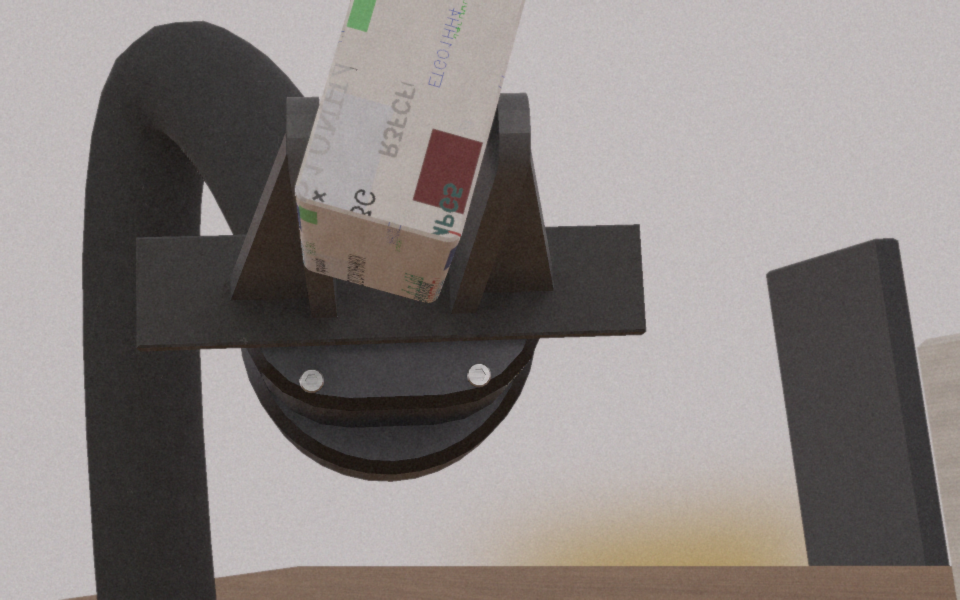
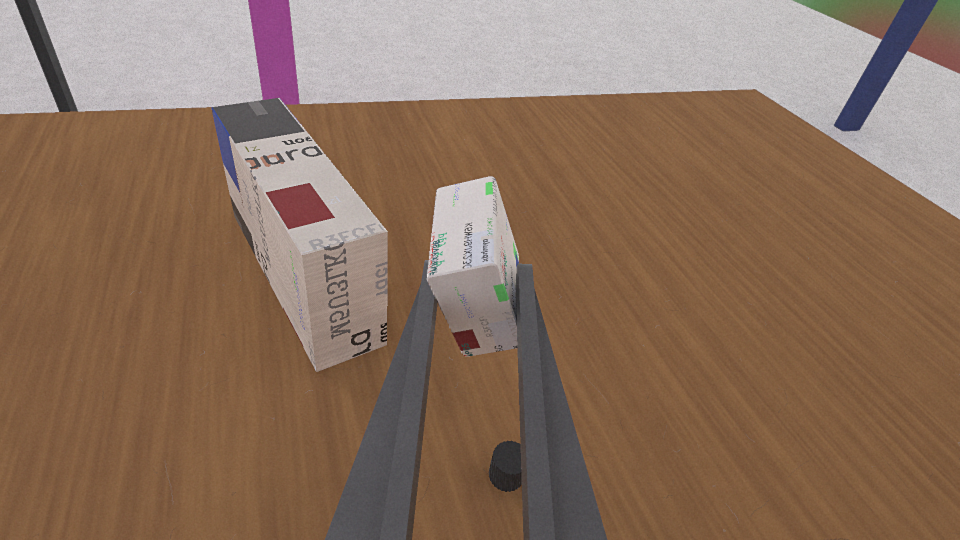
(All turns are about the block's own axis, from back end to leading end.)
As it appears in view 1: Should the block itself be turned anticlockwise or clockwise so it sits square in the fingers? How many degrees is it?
anticlockwise, 17 deg

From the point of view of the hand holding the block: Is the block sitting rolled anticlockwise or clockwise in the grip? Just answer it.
anticlockwise

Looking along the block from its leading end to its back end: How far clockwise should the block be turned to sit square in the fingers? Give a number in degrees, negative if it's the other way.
-17
